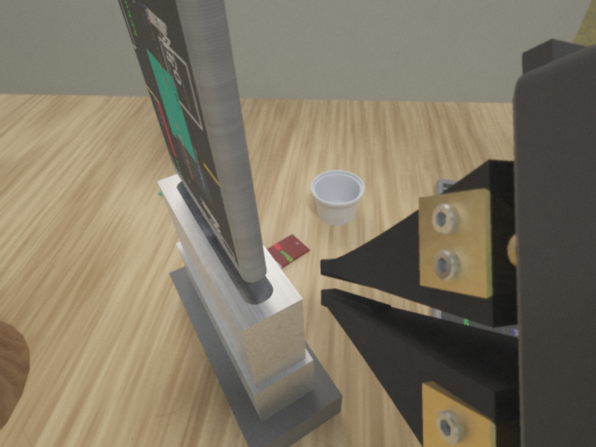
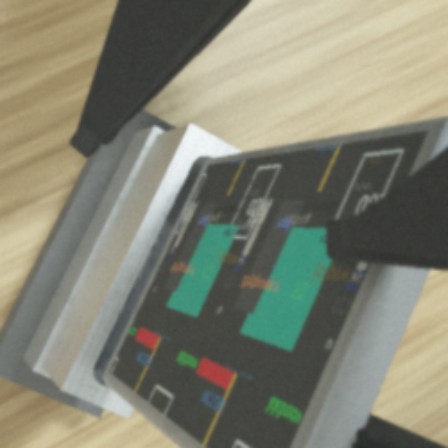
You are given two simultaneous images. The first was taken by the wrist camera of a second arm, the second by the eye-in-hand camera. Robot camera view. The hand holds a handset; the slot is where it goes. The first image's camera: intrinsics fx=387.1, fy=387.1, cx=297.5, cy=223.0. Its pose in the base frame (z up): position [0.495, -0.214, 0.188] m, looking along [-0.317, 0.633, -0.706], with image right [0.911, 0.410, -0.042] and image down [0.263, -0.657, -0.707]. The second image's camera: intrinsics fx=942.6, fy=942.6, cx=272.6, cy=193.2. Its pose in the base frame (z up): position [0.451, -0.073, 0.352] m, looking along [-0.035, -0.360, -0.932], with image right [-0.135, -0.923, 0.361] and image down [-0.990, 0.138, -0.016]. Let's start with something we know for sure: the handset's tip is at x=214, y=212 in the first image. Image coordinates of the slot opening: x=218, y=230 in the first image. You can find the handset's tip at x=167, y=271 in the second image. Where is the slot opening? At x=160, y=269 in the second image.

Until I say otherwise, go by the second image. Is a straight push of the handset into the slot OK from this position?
Yes. It's lined up and straight, so push it straight in.
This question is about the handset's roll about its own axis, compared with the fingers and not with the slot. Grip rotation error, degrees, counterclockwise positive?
-27°
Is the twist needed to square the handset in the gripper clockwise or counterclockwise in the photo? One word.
counterclockwise
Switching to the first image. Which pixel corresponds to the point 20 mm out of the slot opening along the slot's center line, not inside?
x=207, y=188
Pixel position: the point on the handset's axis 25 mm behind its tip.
x=198, y=153
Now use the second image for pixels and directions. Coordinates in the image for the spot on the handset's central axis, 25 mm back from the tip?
x=192, y=276
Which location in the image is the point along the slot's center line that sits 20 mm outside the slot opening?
x=178, y=273
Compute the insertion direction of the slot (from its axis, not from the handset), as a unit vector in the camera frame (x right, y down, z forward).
[-0.36, 0.02, 0.93]
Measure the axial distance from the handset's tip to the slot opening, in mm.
9.0
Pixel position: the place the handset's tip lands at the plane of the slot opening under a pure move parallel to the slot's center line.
x=159, y=269
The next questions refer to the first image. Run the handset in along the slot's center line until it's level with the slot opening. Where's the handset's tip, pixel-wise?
x=218, y=230
